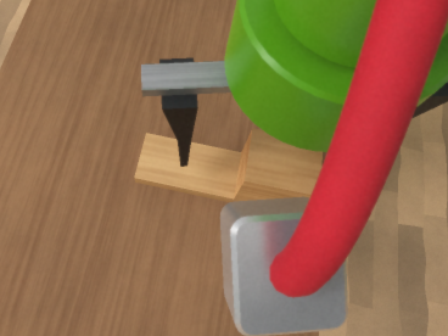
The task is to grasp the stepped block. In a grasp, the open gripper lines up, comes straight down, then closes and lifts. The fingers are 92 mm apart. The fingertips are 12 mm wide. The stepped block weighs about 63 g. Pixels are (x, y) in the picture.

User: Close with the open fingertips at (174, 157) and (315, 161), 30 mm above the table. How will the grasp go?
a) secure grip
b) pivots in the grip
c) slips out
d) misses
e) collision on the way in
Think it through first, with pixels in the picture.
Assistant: Way in: clear.
The fingers overlap it by 24 mm from their tips.
Width at the pads: 44 mm
Once gripped, the pads press on it head-on.
Weight: about 63 g
Center of mass: (251, 172), 19 mm horizontally from the middle of where it's gripped
The pads can hold that.
Answer: a
